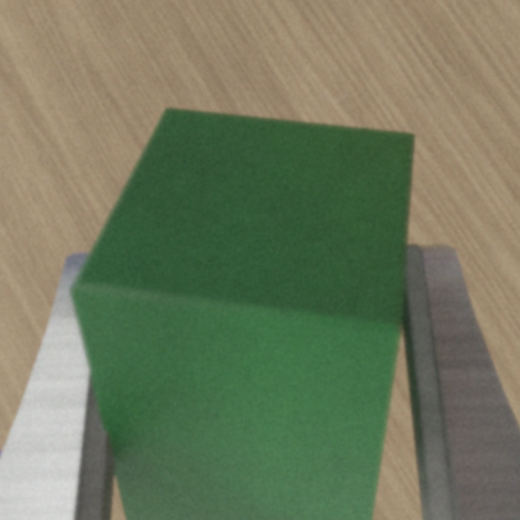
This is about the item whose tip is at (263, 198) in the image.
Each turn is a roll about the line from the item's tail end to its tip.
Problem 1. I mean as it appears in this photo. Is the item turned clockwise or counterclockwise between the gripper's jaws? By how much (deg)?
clockwise, 12°
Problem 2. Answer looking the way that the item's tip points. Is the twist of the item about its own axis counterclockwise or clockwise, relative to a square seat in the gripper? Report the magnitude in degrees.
counterclockwise, 12°
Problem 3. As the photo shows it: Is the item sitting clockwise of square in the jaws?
yes
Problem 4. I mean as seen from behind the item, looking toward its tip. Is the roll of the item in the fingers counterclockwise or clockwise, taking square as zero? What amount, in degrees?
counterclockwise, 12°
